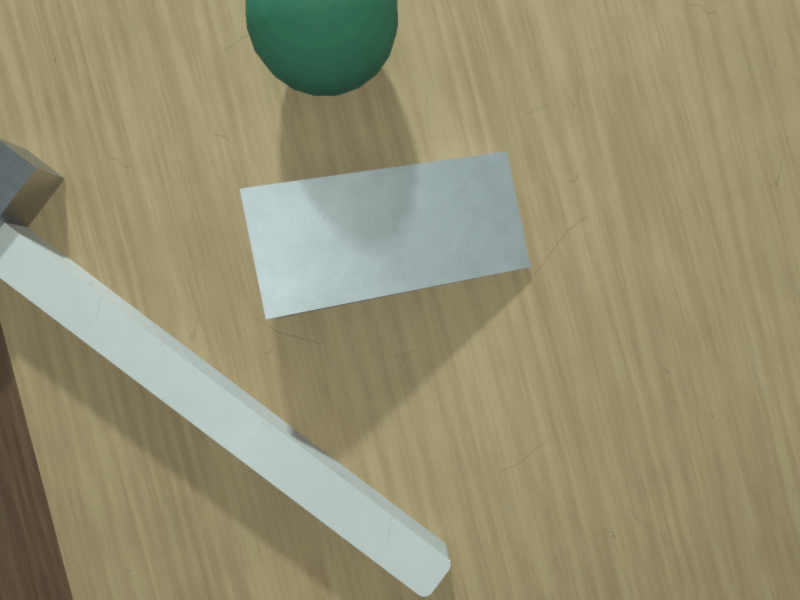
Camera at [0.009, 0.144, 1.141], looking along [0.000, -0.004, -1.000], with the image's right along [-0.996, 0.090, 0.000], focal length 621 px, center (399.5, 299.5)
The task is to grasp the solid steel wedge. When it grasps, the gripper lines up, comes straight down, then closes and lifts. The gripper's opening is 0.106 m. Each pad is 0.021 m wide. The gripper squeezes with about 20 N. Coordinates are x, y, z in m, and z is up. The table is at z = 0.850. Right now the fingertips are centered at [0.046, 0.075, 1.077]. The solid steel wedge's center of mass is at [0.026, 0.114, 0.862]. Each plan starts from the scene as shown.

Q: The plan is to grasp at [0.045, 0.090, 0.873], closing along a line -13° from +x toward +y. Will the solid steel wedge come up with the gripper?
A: No.

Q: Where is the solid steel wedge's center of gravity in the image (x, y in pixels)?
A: [357, 239]

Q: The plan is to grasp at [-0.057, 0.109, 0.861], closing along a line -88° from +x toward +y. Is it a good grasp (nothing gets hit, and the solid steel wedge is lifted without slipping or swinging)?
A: No.
